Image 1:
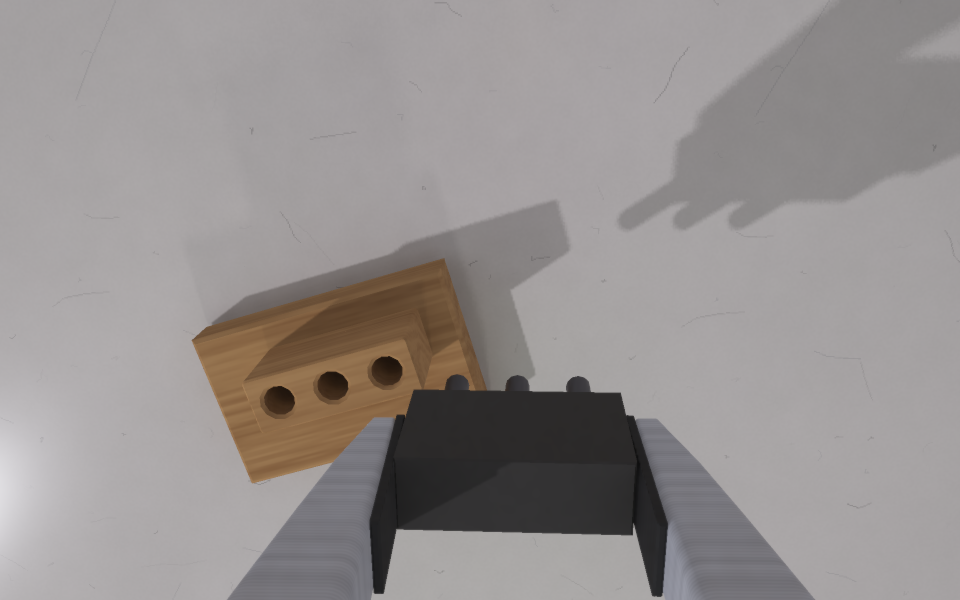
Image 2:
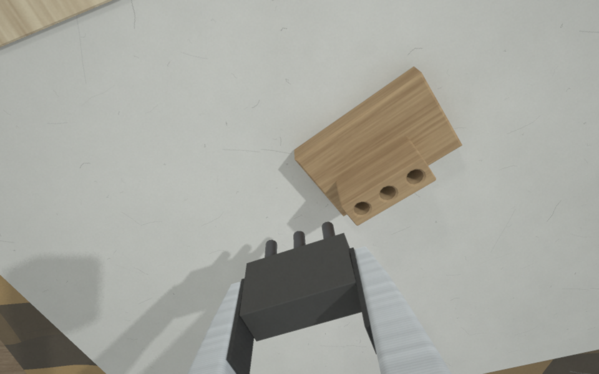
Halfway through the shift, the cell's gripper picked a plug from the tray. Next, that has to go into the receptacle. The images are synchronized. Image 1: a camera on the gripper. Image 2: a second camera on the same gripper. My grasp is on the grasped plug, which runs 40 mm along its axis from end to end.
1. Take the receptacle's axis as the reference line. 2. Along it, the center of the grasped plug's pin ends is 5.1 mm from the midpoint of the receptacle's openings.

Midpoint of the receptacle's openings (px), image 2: (388, 194)
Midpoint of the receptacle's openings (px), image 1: (332, 387)
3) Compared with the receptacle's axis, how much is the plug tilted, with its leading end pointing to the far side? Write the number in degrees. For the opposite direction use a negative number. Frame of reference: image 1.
-2.9
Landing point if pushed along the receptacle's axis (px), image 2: (298, 227)
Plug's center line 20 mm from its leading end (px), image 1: (516, 434)
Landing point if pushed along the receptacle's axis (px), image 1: (517, 376)
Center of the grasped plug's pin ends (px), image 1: (517, 386)
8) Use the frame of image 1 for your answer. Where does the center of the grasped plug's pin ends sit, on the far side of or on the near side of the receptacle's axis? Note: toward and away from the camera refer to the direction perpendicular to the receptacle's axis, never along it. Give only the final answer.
Near side
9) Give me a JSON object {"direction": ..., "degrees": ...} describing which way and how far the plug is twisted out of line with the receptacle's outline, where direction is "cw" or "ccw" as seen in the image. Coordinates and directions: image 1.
{"direction": "cw", "degrees": 16.6}
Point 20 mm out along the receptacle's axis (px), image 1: (309, 428)
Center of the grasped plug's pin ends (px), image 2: (299, 235)
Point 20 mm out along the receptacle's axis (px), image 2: (402, 225)
